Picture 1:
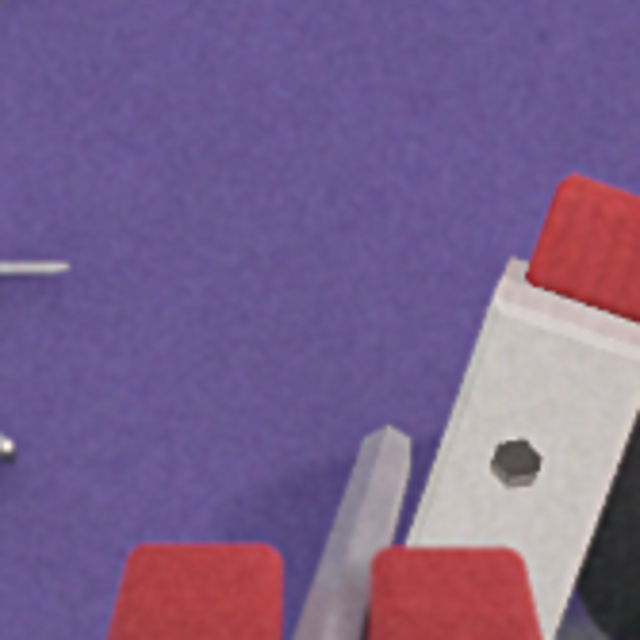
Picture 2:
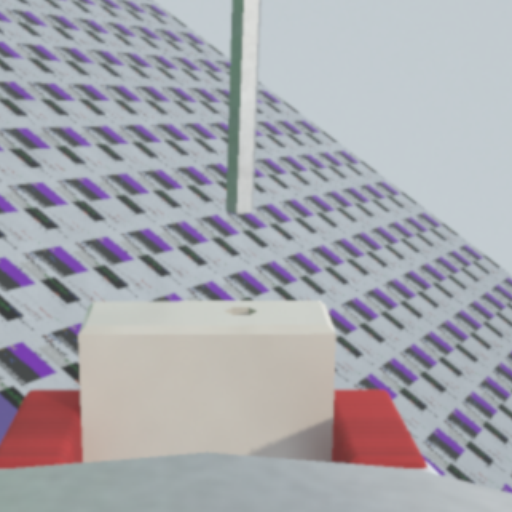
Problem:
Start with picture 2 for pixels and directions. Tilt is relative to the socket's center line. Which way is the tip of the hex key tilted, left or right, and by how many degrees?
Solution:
Left, 2 degrees
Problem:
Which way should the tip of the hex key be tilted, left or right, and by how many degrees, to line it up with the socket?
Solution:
Right, 2 degrees
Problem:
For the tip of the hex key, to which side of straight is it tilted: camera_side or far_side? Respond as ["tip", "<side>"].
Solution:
["tip", "far_side"]
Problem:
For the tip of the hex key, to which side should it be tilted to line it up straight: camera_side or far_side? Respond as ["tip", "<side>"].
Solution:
["tip", "camera_side"]
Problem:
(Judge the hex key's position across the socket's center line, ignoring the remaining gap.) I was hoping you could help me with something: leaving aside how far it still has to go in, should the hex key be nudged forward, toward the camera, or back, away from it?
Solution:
forward
